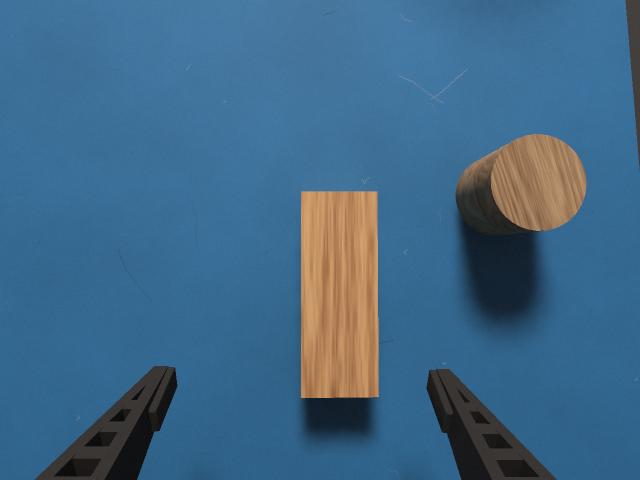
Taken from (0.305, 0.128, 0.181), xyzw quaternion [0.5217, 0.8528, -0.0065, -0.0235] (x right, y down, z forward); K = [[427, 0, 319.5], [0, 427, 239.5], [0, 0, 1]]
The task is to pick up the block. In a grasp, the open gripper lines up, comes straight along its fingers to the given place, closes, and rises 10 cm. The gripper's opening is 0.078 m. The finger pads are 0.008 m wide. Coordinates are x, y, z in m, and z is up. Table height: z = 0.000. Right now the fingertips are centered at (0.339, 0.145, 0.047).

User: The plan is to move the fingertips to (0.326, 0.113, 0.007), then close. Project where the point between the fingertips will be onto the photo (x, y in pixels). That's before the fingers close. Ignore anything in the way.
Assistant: (248, 283)

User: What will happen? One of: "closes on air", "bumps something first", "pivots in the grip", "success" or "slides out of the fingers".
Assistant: bumps something first
